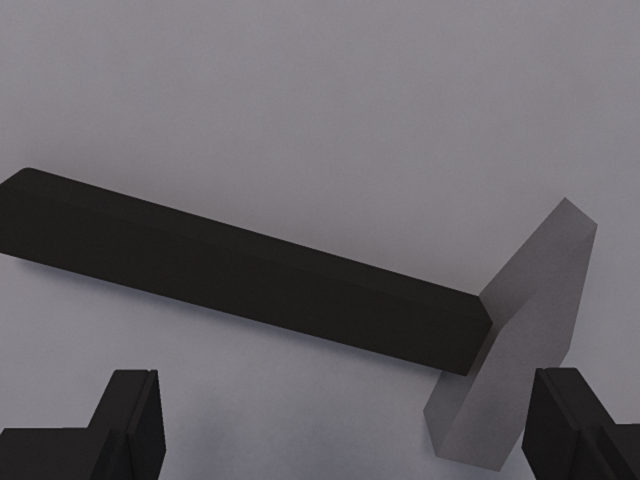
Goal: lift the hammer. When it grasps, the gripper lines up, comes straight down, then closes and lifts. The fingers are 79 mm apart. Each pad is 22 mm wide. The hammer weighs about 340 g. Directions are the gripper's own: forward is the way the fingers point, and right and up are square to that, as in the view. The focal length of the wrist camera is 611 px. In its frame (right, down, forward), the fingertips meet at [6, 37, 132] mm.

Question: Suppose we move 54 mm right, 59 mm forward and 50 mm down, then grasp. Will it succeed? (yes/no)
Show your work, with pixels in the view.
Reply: Open fingertips: [371, 415] and [601, 414]
Their height above the table: 15 mm
Way in: clear.
The fingers overlap it by 8 mm from their tips.
Width at the pads: 29 mm
Once gripped, the pads press on it head-on.
Weight: about 340 g
Center of mass: [479, 349], 24 mm horizontally from the middle of where it's gripped
The pads can hold that.
Answer: yes
